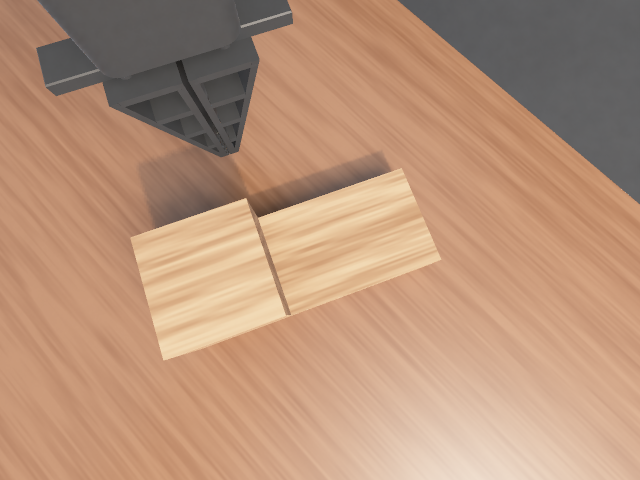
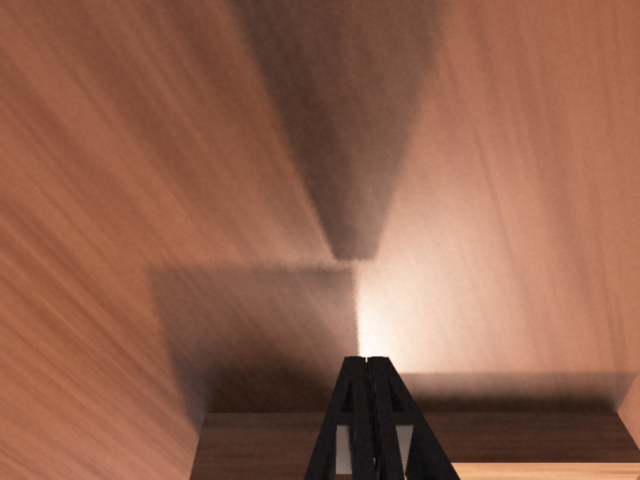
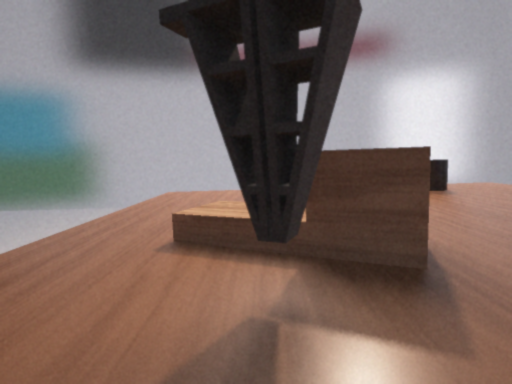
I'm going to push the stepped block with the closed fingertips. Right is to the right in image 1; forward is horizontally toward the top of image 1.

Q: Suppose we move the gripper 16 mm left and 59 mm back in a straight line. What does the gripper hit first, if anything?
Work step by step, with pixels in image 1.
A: Path of the gripper's tip: (226, 144) to (191, 246)
Height above the table: 22 mm to 21 mm
After 43 mm, a finger hits the stepped block at (166, 225).
Answer: The stepped block
